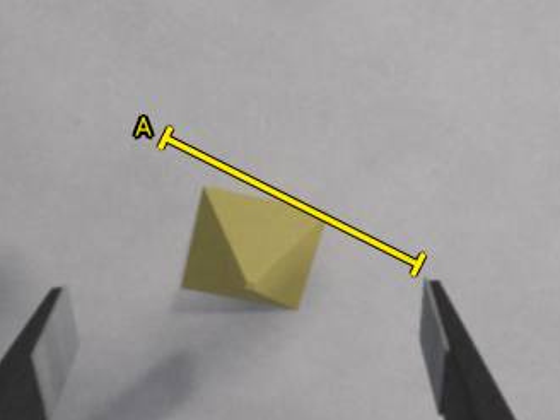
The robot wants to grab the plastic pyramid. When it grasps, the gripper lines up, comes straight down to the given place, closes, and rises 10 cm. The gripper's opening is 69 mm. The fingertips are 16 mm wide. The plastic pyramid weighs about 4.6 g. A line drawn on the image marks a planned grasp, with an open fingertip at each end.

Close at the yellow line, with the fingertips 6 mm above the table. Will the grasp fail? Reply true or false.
true
